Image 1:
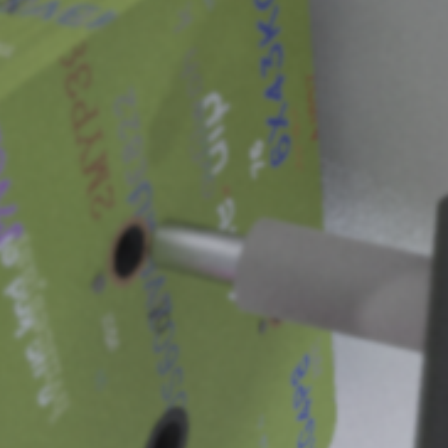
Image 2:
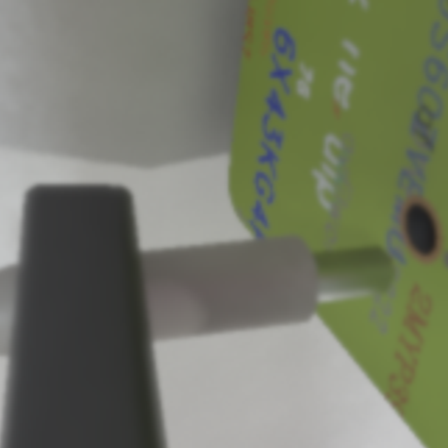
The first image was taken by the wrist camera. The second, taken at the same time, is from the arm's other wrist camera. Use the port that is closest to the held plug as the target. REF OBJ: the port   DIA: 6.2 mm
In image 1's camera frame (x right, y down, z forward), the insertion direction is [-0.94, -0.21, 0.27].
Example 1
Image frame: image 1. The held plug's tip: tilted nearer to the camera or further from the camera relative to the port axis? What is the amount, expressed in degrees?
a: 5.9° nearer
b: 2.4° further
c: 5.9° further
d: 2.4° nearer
a
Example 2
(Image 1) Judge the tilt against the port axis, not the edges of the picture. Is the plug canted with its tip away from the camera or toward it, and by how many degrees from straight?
Tip toward the camera, 5.9°
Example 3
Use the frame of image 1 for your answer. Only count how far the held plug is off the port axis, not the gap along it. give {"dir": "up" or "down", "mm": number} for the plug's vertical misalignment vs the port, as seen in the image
{"dir": "up", "mm": 1.8}
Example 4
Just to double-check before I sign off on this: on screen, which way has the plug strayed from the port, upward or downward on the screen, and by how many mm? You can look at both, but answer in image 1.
Upward, 1.8 mm
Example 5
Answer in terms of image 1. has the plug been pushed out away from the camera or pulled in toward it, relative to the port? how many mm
pulled in toward the camera, 3.3 mm
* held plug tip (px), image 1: (156, 241)
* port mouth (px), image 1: (129, 251)
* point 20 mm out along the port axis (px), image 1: (294, 293)
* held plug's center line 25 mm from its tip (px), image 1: (382, 294)
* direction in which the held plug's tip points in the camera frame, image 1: [-0.96, -0.21, 0.16]
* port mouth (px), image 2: (421, 229)
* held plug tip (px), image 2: (385, 268)
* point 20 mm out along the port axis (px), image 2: (265, 264)
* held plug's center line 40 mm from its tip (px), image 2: (44, 307)
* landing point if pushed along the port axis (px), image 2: (421, 260)
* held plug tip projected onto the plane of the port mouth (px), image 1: (117, 231)
